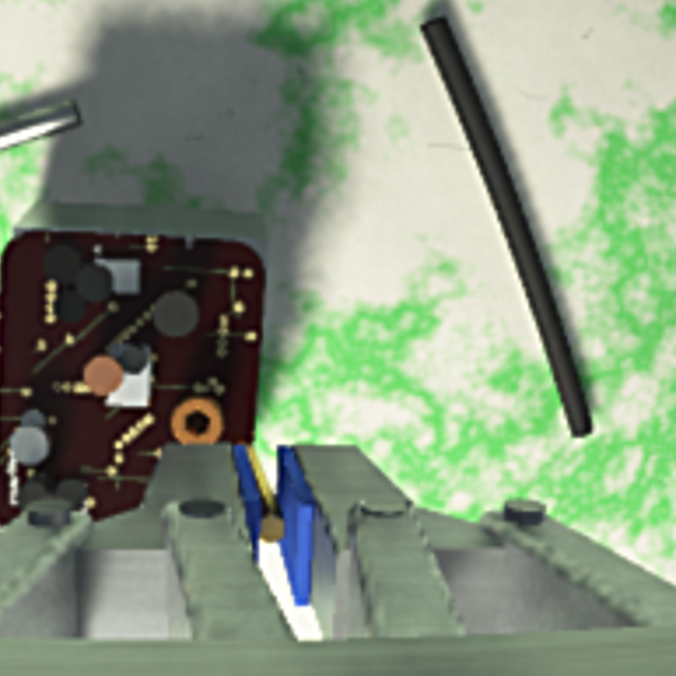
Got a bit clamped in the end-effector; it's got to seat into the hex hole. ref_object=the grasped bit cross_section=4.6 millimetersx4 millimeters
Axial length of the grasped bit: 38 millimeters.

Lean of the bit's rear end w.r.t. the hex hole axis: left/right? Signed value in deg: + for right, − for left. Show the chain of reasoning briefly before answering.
Tip at (242,455)
30 mm back along its center line: (263,510)
If it were straight, that would be at (251,496)
The difference has a component of 12.0 px right
At about 7.35 px/mm, that's 12.0 / 7.35 = 1.6 mm
Its rear end leans asin(1.6 / 30) = 3° that way, so its tip points left
Answer: 3

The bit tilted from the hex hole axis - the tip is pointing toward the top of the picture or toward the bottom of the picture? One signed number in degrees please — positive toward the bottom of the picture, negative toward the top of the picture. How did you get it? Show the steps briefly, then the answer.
Tip at (242,455)
30 mm back along its center line: (263,510)
If it were straight, that would be at (251,496)
The difference has a component of 15.0 px toward the bottom of the picture
At about 7.16 px/mm, that's 15.0 / 7.16 = 2.1 mm
Its rear end leans asin(2.1 / 30) = 4° that way, so its tip points toward the top of the picture
Answer: -4

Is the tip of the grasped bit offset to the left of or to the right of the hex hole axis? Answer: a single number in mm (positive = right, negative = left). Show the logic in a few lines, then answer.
Tip at (242,455), hex hole at (197,422)
Gap along the axis ≈ 9.8 mm
Pushed straight in, it lands at (240,444)
Its miss has a component of 43.1 px right
Scale that way ≈ 5.65 px/mm
Offset = 43.1 / 5.65 = 7.6 mm
Answer: 7.6

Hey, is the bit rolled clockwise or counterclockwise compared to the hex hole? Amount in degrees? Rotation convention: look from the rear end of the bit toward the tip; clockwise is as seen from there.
Can't tell exactly from this view: somewhere between 2° clockwise and 30° counterclockwise. I'd look again from closer, or from another side.

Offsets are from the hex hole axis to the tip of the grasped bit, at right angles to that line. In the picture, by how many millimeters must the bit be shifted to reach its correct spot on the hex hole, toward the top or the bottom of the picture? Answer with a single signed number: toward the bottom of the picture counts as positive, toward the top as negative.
-3.9 mm

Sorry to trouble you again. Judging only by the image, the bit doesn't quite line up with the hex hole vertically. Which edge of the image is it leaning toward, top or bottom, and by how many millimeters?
Bottom, 3.9 mm
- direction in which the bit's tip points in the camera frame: [-0.04, -0.27, 0.96]
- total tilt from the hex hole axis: 5°
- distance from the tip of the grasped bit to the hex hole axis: 8.6 mm
